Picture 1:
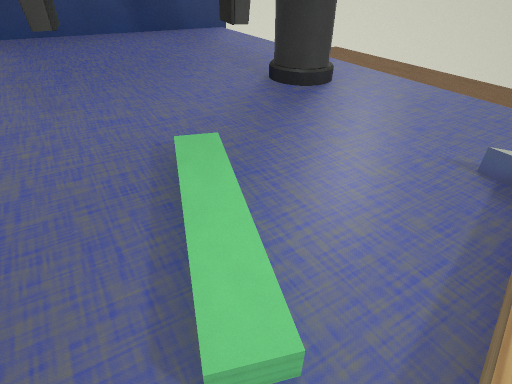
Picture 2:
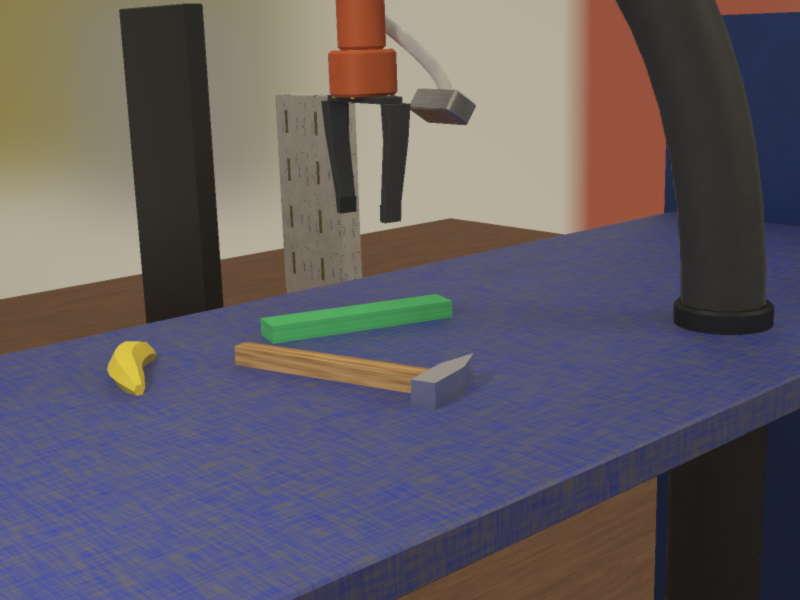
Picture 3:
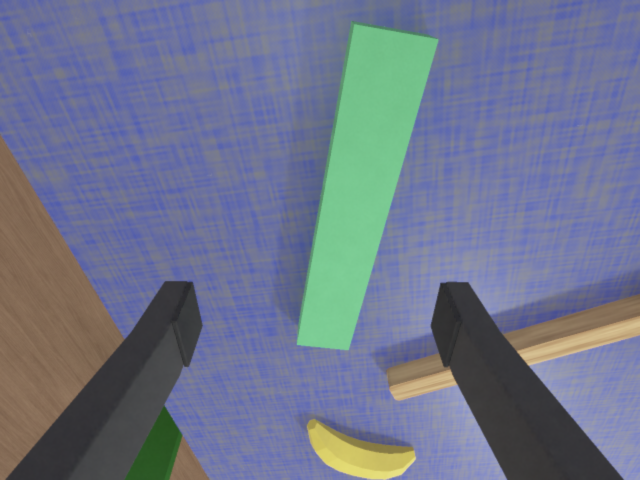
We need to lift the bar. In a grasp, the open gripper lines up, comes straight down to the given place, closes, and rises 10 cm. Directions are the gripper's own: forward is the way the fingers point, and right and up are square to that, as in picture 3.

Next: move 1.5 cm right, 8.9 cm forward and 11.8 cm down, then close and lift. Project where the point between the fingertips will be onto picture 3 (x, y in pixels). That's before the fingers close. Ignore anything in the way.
[339, 343]

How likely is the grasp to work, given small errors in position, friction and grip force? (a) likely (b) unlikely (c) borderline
a

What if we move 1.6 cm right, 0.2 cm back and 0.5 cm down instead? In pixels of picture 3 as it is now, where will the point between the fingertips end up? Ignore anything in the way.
[369, 322]

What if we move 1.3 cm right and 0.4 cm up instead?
[360, 293]
